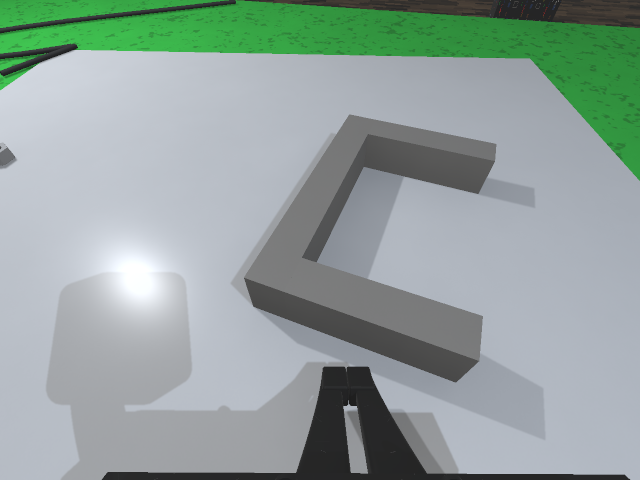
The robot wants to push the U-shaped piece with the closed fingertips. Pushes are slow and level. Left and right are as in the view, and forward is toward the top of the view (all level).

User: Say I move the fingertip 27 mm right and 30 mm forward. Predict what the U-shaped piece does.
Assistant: It slides, and turns counterclockwise by about 10° (seen from above).
